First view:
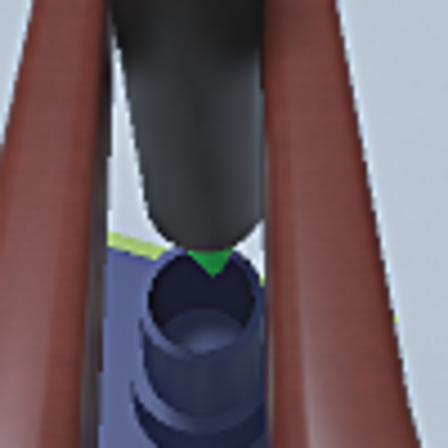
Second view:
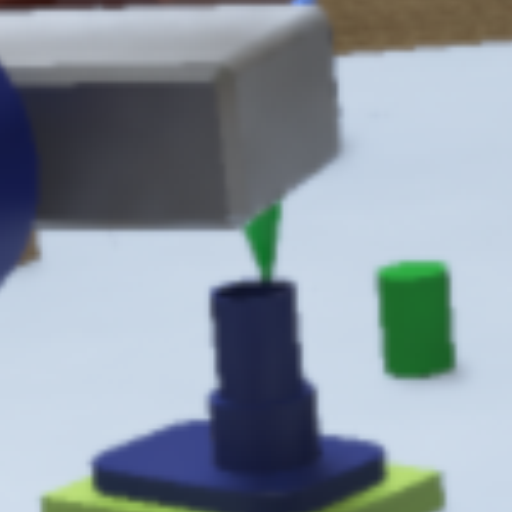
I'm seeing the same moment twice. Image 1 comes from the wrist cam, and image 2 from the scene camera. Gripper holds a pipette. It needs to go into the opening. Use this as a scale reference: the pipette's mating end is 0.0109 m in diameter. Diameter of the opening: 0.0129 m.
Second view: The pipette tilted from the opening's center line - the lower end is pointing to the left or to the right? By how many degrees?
Right, 2°

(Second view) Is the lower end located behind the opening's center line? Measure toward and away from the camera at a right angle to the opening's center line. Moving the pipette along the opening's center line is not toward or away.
Yes
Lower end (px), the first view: [213, 266]
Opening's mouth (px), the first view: [201, 299]
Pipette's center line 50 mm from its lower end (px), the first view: [190, 49]
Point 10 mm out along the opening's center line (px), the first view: [200, 264]
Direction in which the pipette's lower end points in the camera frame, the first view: [0.04, 0.60, 0.80]
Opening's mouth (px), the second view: [252, 289]
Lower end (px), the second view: [267, 277]
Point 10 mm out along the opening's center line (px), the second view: [247, 234]
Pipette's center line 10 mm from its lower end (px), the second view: [260, 222]
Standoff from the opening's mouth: 1.2 mm
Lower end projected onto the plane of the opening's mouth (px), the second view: [268, 283]
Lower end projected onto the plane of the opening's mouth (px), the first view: [213, 270]
